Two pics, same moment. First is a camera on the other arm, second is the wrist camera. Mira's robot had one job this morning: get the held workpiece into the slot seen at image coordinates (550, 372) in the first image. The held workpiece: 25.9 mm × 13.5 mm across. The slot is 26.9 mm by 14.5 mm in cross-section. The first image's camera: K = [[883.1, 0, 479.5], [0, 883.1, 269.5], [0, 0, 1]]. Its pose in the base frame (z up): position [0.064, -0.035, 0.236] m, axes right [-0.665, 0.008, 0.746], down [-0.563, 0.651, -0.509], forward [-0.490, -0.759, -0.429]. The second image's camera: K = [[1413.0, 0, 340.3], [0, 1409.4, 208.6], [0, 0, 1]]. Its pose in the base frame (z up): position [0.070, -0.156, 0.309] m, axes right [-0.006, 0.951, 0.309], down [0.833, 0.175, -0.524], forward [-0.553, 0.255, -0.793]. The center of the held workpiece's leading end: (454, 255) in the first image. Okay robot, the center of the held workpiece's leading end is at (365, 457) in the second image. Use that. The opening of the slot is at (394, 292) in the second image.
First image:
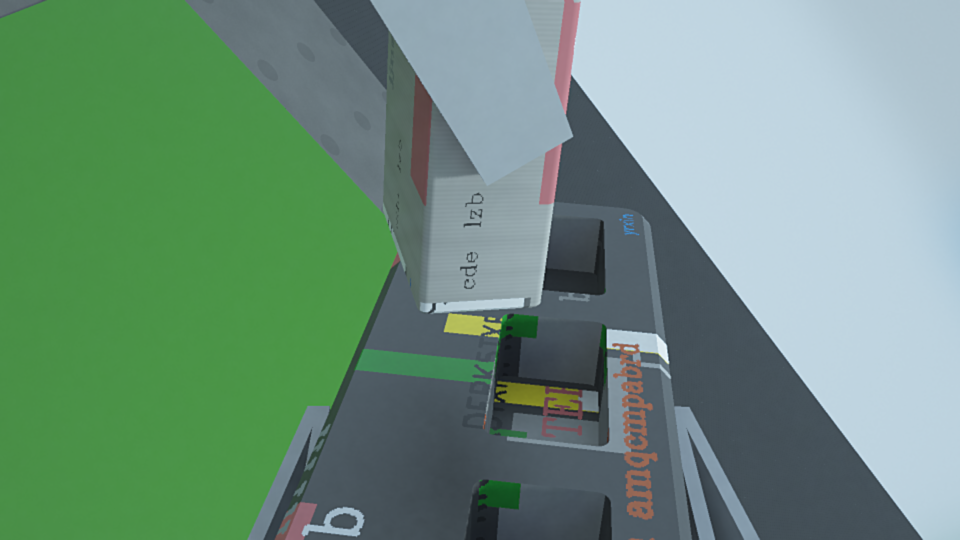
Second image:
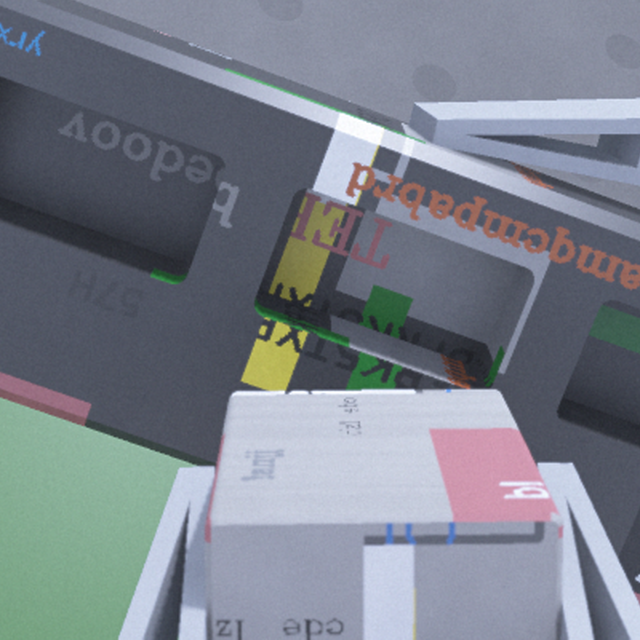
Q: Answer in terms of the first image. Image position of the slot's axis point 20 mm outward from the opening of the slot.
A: (565, 231)
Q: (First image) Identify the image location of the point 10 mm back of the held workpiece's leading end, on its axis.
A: (460, 176)
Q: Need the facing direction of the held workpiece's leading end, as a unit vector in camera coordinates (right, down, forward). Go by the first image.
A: [-0.08, 0.87, 0.48]
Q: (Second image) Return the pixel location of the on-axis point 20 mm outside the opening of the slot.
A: (405, 345)
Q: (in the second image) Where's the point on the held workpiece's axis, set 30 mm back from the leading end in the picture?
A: (382, 588)
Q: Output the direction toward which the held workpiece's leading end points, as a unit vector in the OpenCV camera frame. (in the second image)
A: [-0.02, -0.15, 0.99]
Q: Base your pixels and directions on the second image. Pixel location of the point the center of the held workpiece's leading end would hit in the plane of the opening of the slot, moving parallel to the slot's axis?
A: (361, 403)
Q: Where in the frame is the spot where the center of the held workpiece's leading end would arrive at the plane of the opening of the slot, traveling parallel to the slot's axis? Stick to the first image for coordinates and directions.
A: (450, 367)
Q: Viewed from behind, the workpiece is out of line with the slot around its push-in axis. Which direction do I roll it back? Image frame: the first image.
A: Clockwise
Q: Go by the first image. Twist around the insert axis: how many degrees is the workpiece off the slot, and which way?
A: 21°, counterclockwise
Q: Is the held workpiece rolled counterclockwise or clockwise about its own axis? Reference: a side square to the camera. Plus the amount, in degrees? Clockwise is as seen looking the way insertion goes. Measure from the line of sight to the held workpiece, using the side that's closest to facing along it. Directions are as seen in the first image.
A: counterclockwise, 15°
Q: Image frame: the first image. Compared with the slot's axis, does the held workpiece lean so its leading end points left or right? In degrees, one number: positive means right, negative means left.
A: -2
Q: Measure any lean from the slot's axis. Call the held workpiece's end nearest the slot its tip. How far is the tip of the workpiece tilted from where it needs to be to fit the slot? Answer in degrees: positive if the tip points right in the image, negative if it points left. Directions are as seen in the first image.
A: -2°
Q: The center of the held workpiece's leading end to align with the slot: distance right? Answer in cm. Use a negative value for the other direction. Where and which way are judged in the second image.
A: 0.5
